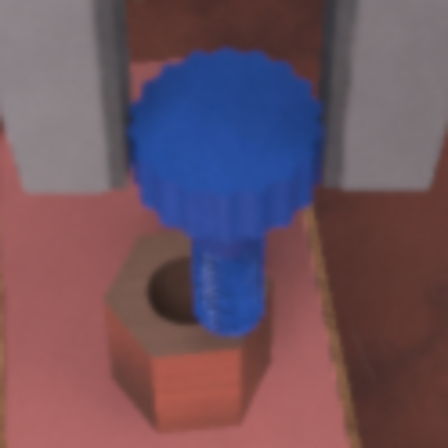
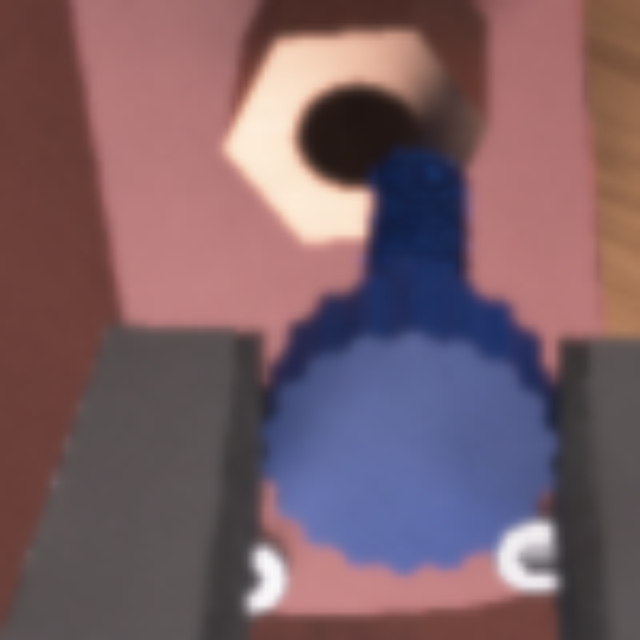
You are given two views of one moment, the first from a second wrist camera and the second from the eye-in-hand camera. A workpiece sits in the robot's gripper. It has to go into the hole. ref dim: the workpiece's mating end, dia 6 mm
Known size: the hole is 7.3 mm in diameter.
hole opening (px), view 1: x=188, y=290
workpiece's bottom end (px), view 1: x=229, y=308
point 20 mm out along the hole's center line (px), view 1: x=182, y=141
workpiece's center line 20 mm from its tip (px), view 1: x=226, y=158
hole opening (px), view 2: x=357, y=137
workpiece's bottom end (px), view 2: x=419, y=190
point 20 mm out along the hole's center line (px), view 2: x=344, y=342
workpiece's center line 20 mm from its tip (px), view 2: x=411, y=402
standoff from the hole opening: 1.1 mm
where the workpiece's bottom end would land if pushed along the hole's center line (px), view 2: x=420, y=180
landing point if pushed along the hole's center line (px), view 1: x=229, y=316

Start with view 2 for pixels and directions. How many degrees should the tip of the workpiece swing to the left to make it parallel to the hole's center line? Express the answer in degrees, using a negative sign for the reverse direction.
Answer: 1

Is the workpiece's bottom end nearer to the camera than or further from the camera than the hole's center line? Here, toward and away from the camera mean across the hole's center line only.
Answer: further

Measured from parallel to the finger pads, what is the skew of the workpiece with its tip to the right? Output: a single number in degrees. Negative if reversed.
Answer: 1
